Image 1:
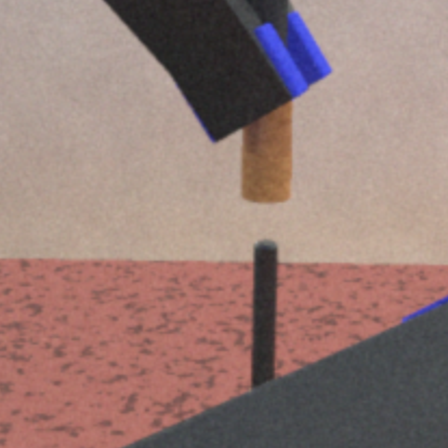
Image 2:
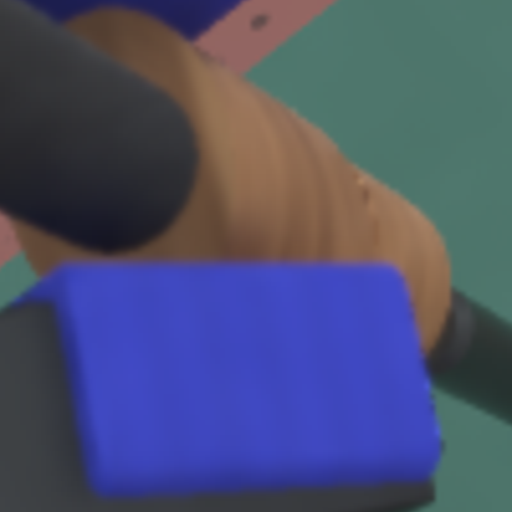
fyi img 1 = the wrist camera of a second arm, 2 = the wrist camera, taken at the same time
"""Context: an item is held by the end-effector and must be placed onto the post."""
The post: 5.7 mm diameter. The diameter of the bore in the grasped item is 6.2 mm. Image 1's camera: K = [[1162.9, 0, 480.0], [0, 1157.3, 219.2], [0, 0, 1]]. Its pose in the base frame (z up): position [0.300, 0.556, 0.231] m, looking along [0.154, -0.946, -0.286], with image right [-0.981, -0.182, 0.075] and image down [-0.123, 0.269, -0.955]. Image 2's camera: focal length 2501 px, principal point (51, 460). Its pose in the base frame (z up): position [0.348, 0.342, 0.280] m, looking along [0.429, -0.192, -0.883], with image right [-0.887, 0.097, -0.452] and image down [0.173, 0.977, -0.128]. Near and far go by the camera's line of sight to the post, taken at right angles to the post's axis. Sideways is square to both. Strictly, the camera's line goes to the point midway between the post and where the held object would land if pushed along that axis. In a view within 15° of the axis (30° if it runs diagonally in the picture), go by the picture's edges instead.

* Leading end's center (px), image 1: (266, 196)
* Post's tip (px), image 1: (266, 242)
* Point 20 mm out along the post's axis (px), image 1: (268, 159)
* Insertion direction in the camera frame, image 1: [-0.07, 0.96, 0.29]
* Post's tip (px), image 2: (421, 326)
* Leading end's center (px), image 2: (351, 292)
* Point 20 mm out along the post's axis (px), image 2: (294, 257)
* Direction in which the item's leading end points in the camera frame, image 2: [0.45, 0.13, 0.88]
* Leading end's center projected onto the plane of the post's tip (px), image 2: (417, 328)
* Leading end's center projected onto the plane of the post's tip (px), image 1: (265, 242)
